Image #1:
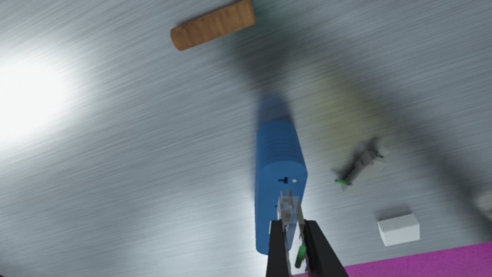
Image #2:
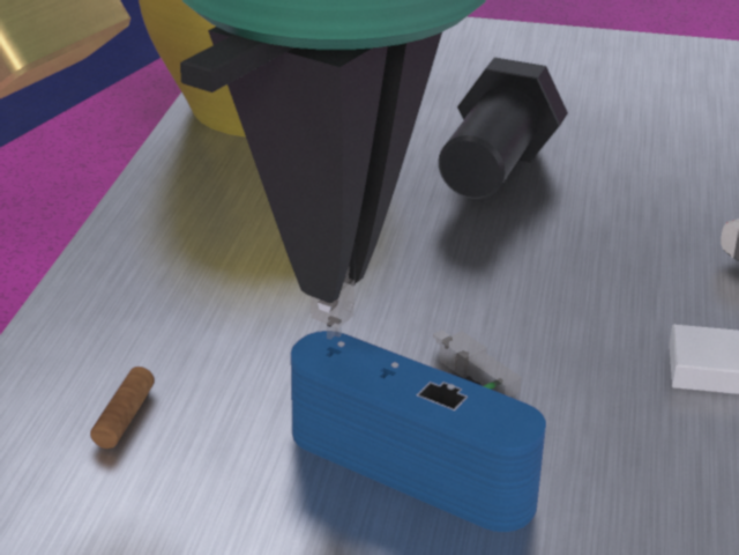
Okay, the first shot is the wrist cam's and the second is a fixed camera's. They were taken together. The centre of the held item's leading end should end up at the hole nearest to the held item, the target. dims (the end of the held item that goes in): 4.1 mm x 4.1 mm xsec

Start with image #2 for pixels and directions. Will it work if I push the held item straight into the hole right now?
Yes. It's lined up and straight, so guide it straight in.

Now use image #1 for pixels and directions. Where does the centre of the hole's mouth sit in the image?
x=283, y=180

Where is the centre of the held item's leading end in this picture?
x=285, y=190

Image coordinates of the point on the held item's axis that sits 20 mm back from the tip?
x=292, y=232

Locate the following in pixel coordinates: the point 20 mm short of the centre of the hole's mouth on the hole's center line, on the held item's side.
x=289, y=217

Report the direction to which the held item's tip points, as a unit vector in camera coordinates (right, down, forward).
[0.00, -0.62, 0.78]

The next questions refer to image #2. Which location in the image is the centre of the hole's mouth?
x=331, y=352

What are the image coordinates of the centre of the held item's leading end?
x=332, y=335

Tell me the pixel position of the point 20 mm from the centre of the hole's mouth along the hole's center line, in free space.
x=332, y=298

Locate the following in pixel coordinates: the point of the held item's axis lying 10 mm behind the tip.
x=332, y=308

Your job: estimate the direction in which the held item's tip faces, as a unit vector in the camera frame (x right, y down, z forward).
[-0.02, 0.85, 0.53]

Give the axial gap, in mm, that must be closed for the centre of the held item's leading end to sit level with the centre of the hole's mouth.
6 mm

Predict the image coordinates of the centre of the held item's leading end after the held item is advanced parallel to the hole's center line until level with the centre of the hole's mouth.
x=332, y=352

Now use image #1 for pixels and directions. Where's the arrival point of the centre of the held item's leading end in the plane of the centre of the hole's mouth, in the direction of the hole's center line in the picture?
x=283, y=180
